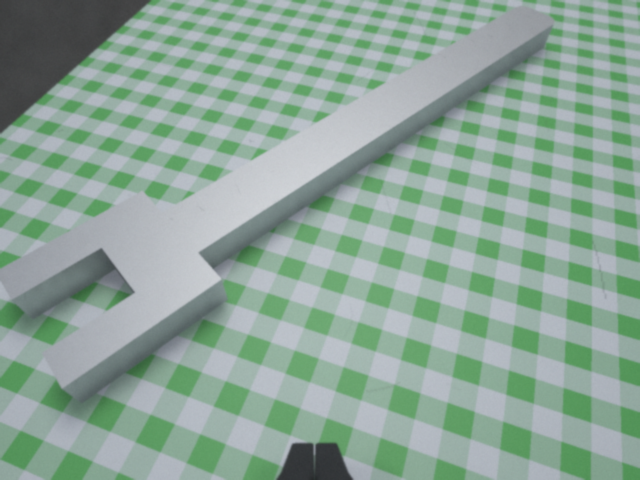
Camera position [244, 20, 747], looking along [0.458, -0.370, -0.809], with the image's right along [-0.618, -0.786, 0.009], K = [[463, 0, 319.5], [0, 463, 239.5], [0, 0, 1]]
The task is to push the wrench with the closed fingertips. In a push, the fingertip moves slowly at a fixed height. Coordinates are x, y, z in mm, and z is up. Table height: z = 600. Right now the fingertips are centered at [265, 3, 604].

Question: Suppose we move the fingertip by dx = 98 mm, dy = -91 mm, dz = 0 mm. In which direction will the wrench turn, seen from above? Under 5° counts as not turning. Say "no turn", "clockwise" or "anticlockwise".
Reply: no turn
